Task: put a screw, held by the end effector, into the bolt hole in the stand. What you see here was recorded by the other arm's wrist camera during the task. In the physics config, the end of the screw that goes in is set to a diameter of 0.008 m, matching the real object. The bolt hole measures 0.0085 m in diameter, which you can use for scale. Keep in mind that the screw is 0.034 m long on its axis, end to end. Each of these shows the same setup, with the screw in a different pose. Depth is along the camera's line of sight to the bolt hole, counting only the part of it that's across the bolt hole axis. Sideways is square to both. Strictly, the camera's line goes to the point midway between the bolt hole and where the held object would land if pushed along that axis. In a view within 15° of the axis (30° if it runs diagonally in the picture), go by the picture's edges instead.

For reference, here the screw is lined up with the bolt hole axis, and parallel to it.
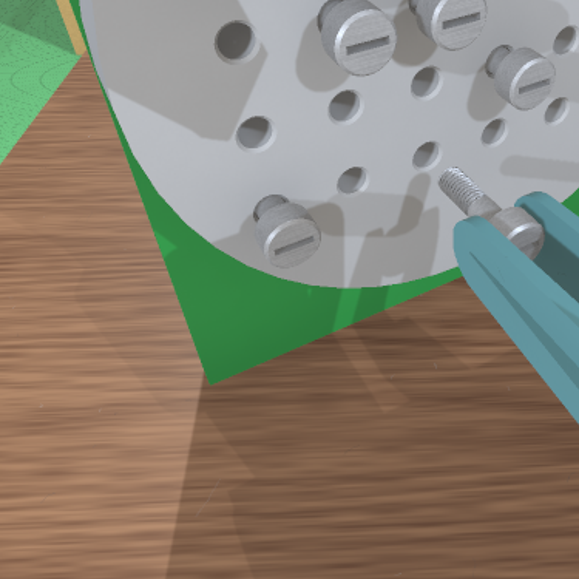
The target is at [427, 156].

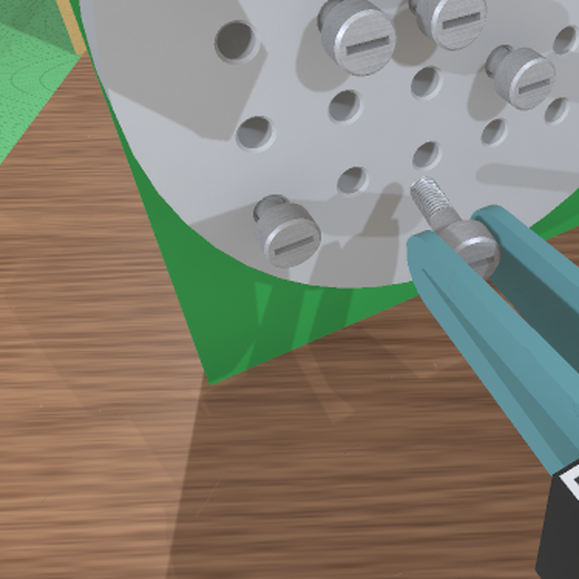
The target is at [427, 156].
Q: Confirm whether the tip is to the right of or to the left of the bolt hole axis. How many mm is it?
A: left, 7 mm
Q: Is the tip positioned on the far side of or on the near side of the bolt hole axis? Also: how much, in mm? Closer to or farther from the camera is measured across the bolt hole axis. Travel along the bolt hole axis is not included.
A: near side, 5 mm

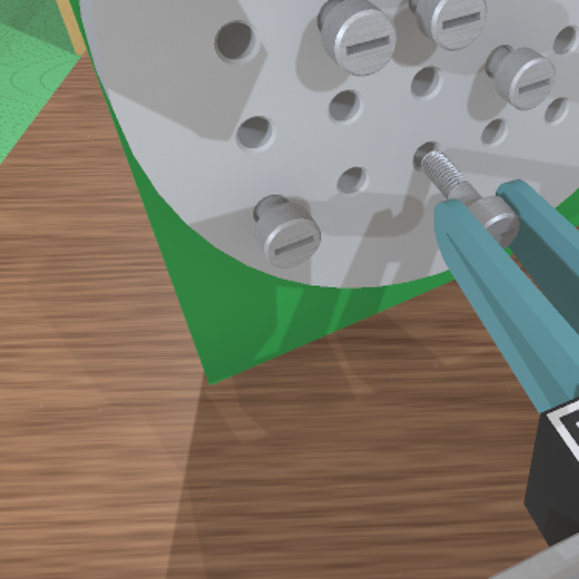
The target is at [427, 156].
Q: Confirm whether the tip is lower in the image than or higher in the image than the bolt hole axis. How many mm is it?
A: 0 mm
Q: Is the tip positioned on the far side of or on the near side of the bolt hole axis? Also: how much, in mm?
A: 0 mm

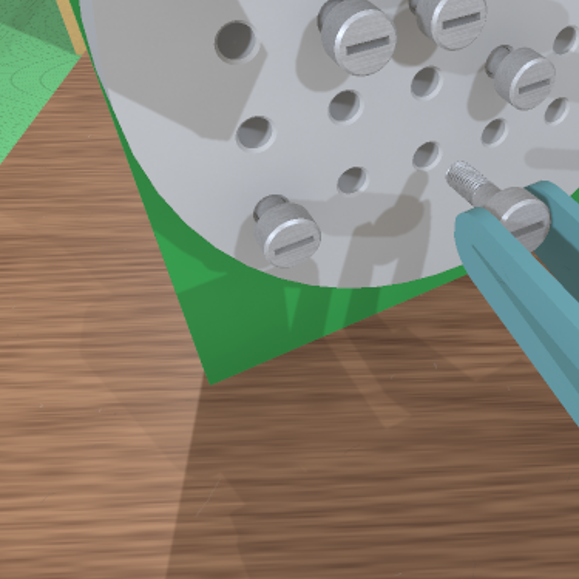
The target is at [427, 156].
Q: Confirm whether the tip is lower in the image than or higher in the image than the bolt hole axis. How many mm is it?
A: higher, 2 mm
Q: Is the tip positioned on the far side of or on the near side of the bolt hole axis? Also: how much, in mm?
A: near side, 3 mm

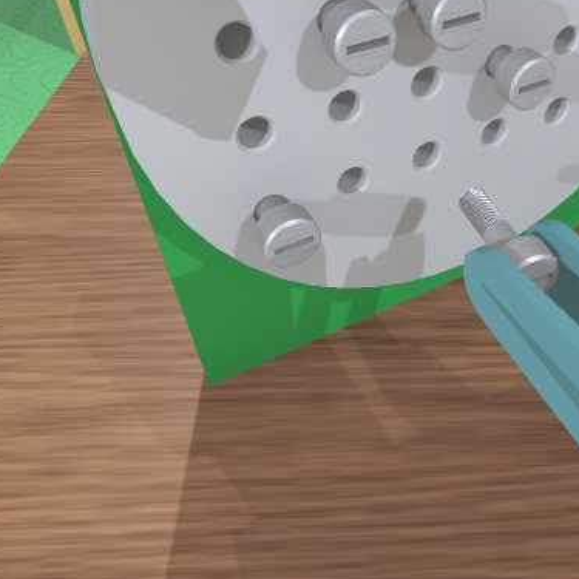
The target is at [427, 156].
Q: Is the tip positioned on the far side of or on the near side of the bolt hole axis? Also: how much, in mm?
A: far side, 1 mm

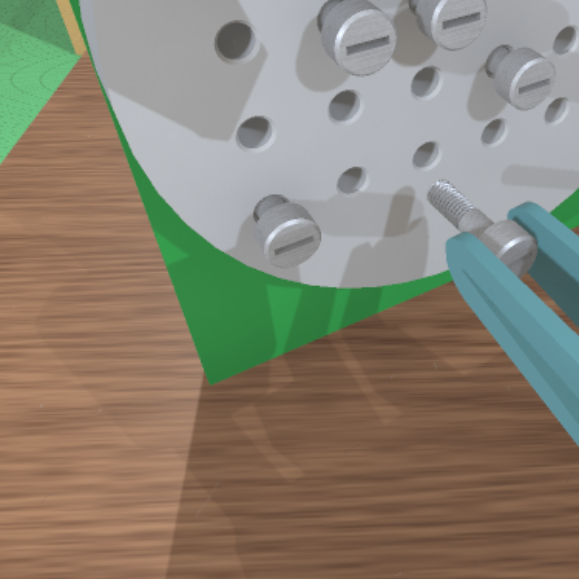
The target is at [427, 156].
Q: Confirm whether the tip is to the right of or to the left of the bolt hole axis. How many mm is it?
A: left, 5 mm

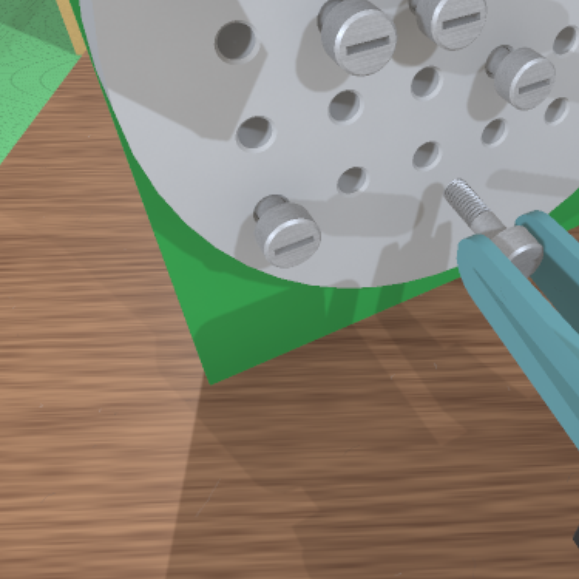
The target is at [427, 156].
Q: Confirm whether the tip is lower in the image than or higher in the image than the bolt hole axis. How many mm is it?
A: lower, 1 mm
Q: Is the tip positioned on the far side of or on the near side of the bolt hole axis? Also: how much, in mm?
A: far side, 8 mm

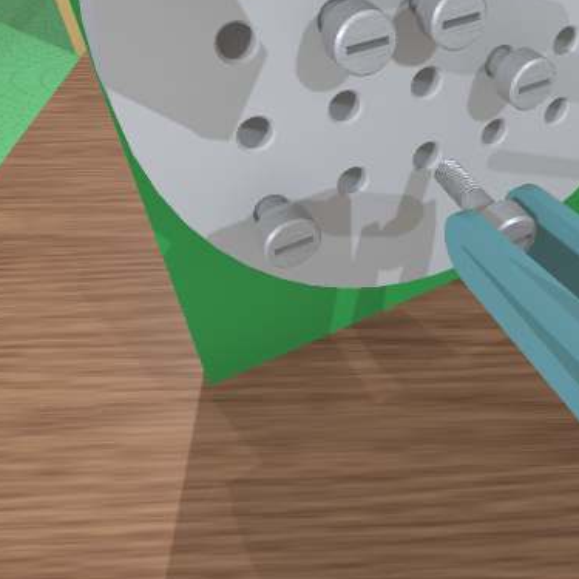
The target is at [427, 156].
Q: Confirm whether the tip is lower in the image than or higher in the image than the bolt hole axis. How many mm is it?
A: higher, 1 mm
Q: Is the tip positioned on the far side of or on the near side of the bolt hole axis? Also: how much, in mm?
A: near side, 1 mm
